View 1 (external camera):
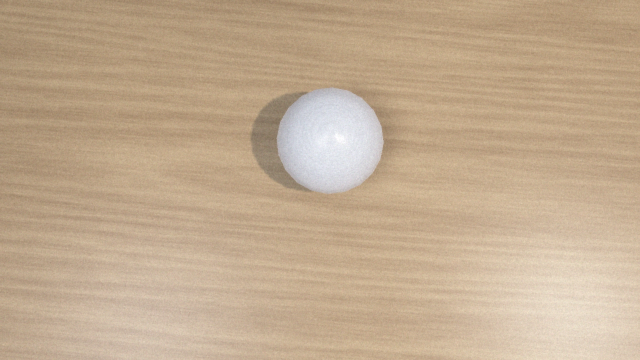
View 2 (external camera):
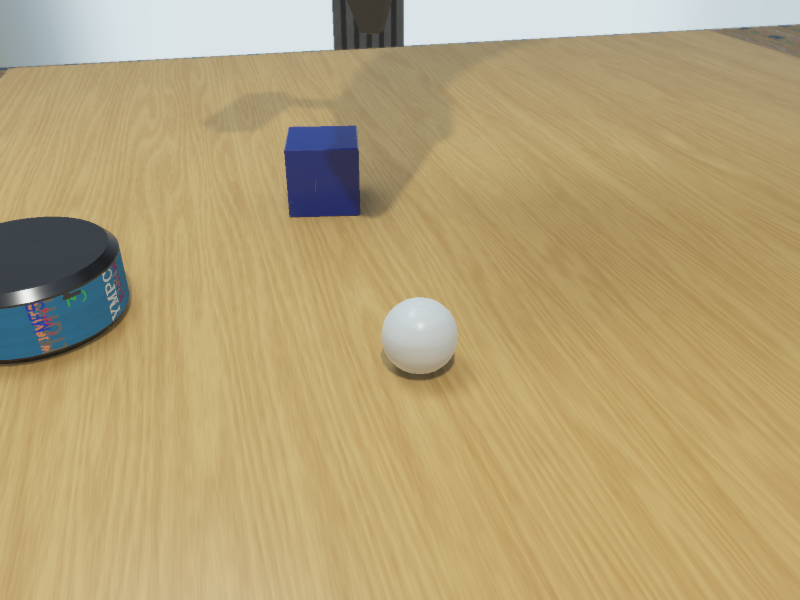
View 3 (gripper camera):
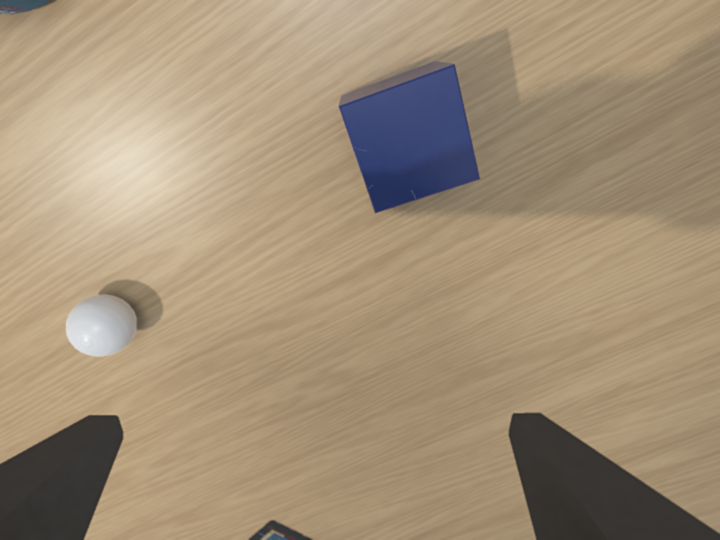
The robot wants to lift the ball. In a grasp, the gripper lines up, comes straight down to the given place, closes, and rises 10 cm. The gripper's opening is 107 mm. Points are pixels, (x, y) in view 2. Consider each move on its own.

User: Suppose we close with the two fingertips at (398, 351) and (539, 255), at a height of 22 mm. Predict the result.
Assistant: It slips out of the fingers as they lift.

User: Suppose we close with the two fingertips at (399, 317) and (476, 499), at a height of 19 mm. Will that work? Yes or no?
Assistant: No

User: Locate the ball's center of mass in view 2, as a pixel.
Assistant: (419, 335)

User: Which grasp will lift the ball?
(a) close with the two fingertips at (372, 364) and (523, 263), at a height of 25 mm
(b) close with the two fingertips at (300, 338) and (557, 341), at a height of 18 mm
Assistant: (b)

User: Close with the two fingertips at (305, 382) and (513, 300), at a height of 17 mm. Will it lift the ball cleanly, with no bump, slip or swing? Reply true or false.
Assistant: true
